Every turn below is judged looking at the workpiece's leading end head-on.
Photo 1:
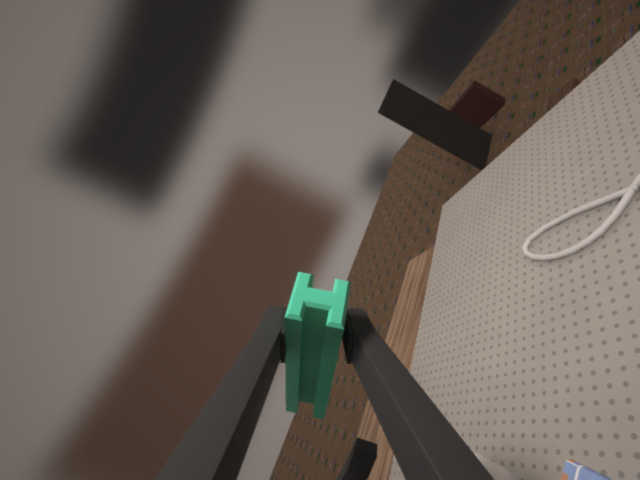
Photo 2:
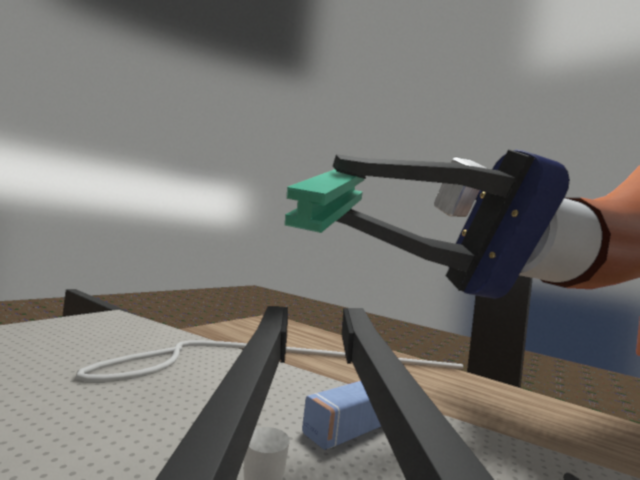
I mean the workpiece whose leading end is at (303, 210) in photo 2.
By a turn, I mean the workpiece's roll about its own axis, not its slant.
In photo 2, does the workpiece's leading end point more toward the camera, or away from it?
Toward
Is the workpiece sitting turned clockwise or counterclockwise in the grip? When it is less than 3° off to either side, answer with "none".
Counterclockwise
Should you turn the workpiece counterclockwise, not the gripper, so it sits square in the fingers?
No
